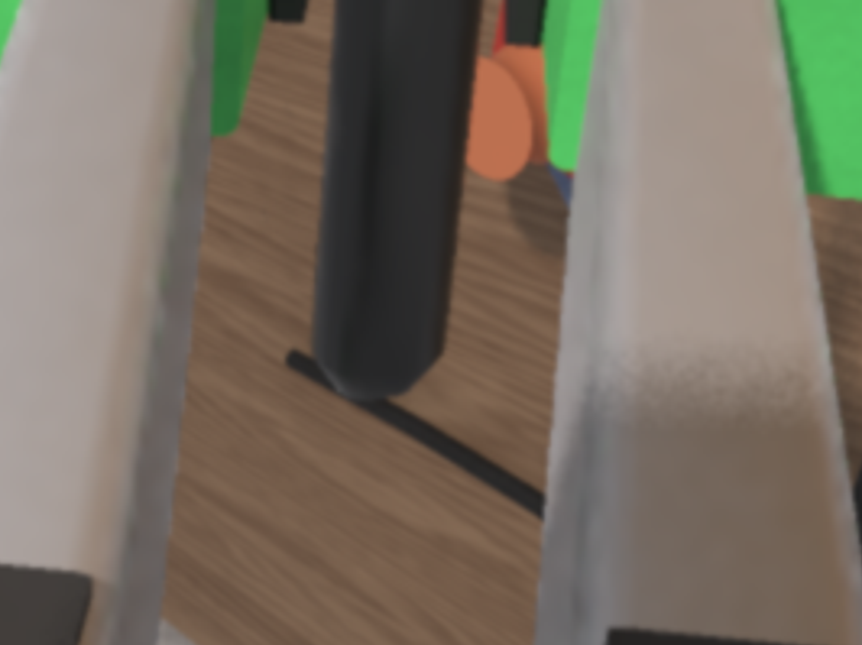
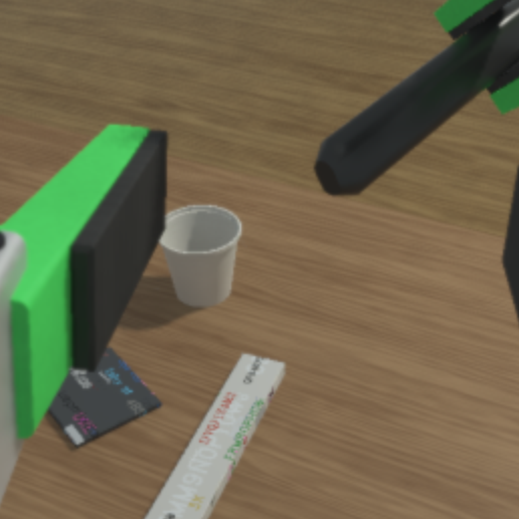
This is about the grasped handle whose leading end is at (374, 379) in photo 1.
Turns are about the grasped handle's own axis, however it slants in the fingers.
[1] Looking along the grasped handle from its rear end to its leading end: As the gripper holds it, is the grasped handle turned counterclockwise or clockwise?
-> Counterclockwise
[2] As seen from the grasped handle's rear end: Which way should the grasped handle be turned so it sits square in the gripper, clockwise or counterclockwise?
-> Clockwise
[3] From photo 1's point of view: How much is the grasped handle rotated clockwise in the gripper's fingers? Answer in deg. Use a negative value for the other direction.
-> -17
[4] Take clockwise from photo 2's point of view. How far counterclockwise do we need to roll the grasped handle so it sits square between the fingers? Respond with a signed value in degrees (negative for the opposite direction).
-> 17
